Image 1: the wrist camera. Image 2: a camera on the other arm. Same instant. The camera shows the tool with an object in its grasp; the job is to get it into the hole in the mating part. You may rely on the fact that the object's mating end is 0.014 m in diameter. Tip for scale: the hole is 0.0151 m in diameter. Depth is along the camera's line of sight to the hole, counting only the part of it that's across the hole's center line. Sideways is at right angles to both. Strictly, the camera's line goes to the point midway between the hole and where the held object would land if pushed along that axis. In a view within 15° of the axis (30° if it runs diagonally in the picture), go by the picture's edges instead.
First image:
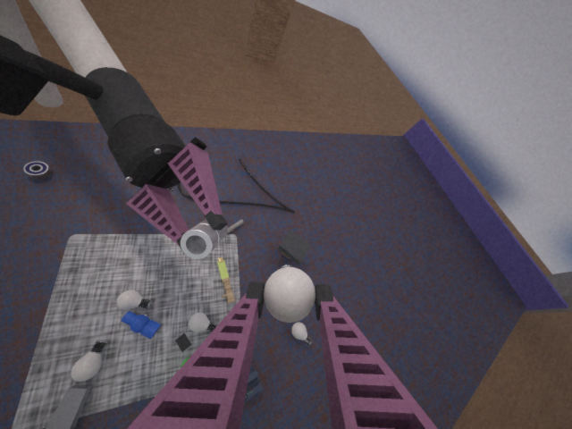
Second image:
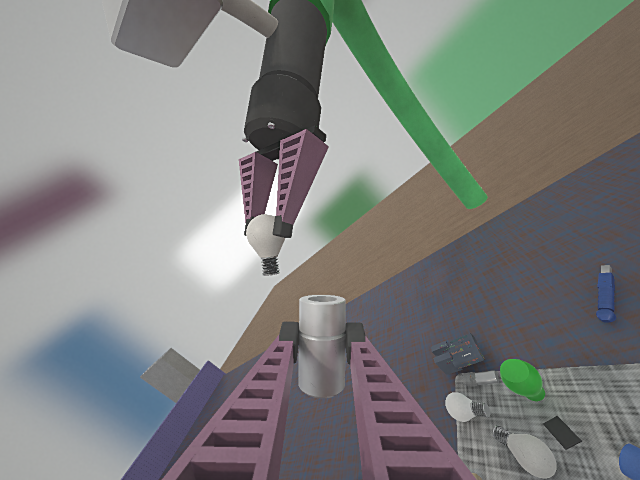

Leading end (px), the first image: (287, 273)
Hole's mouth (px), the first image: (196, 245)
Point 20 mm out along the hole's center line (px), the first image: (182, 256)
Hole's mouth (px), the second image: (322, 298)
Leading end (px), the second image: (271, 274)
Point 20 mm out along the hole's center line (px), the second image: (322, 260)
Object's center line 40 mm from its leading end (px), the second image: (265, 222)
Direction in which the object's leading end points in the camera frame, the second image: [0.11, 0.99, 0.03]
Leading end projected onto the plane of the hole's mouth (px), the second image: (271, 283)
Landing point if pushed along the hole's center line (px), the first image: (287, 269)
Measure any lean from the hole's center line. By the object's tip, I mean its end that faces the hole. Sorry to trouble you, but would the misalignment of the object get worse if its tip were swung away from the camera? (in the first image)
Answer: Yes
